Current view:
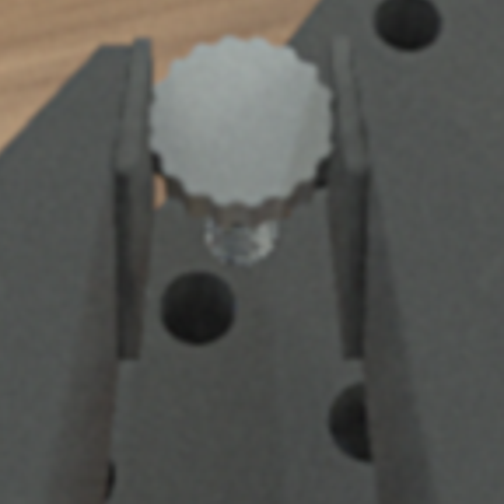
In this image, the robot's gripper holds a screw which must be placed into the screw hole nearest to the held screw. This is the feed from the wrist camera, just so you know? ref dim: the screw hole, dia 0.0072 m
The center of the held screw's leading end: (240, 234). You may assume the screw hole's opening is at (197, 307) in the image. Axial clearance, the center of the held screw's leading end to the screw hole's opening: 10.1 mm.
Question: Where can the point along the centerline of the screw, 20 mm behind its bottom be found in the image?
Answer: (241, 129)
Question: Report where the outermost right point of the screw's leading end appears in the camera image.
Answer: (274, 233)
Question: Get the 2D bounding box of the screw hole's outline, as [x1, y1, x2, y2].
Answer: [158, 270, 237, 346]
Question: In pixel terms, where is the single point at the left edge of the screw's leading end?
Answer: (207, 235)
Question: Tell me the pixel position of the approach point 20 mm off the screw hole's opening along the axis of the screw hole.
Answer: (192, 216)
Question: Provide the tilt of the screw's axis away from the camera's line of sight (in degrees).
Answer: 23.3°
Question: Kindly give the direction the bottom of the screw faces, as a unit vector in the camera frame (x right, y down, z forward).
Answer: [0.00, 0.56, 0.83]
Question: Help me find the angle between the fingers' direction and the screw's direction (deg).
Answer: 52.8°
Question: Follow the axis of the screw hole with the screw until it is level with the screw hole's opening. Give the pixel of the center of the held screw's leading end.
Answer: (240, 279)
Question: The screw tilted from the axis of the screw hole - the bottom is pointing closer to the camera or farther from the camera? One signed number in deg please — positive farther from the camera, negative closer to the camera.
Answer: +0.3
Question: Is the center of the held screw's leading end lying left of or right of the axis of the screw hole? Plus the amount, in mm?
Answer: right, 4.0 mm
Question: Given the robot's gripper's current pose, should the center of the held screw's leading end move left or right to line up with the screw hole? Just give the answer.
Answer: left
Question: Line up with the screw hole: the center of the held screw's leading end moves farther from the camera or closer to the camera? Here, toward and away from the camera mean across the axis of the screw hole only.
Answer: closer
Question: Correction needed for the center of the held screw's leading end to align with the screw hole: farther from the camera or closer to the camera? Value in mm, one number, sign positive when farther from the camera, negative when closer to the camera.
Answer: -2.6
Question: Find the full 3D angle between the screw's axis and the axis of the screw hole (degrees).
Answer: 0.3°
